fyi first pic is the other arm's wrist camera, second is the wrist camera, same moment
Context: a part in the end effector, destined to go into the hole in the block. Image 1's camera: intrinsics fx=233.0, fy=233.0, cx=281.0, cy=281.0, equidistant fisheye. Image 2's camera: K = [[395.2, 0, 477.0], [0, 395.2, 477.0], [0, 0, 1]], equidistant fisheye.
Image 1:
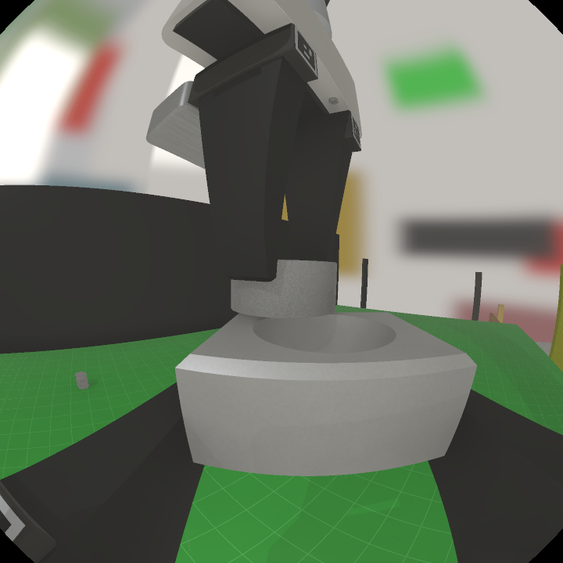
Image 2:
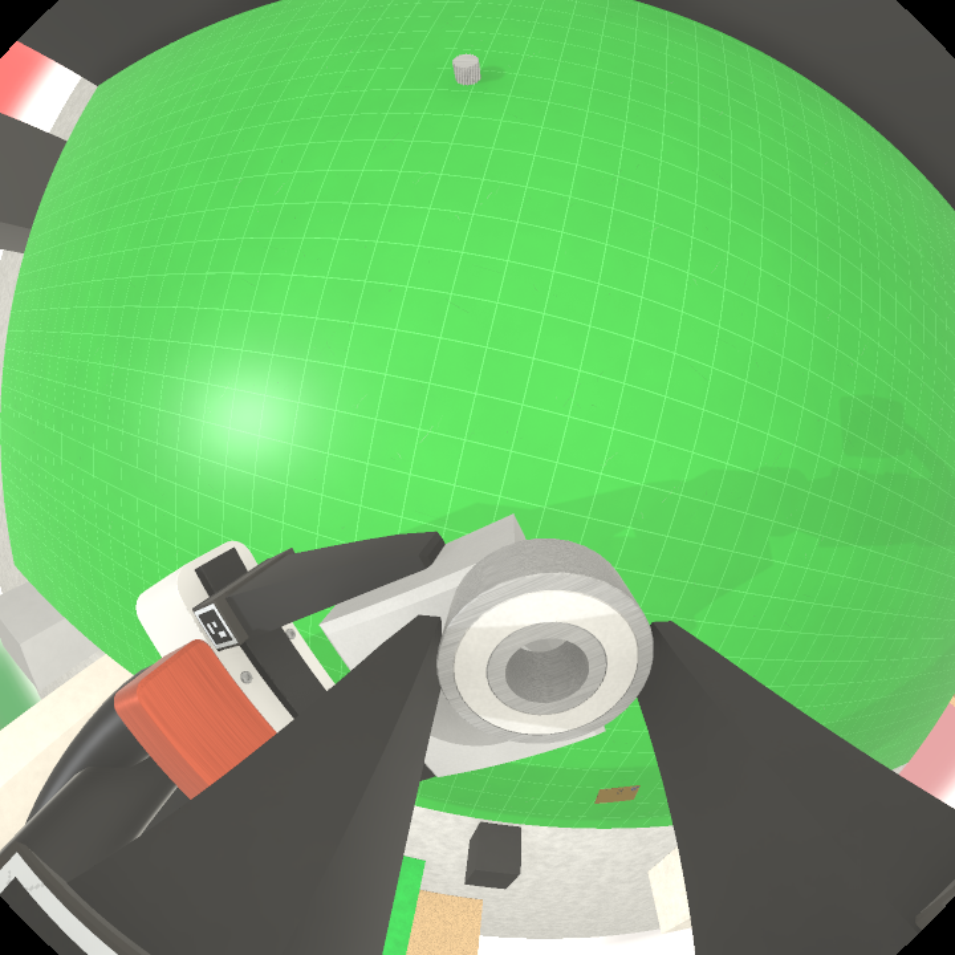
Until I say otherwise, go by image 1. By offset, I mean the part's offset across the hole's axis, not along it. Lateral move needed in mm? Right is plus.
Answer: 14.4 mm
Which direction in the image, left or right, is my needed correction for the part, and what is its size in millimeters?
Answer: Right, 14.4 mm
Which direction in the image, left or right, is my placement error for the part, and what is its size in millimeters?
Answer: Left, 14.4 mm
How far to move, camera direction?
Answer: 24.8 mm toward the camera.
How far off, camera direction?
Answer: 24.8 mm too far from the camera.
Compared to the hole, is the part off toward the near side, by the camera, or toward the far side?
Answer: Toward the far side, 24.8 mm.
